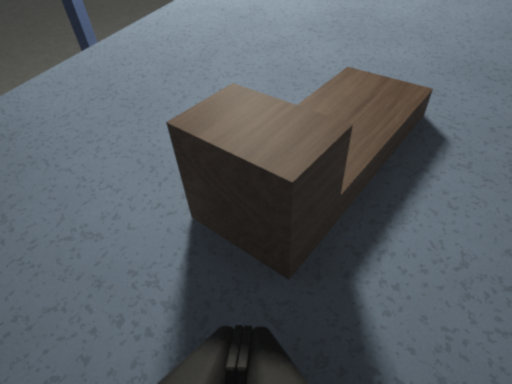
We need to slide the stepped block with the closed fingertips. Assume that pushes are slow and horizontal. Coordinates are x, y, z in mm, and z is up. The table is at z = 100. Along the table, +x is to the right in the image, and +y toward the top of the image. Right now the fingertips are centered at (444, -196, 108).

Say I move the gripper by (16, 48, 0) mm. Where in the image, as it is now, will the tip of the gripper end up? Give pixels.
(286, 225)

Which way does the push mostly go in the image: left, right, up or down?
up

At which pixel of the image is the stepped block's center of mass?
(308, 149)

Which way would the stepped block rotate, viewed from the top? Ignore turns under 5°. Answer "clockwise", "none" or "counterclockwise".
none

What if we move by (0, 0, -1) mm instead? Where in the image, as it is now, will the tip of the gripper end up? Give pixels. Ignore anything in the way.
(244, 348)

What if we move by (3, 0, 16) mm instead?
(250, 323)
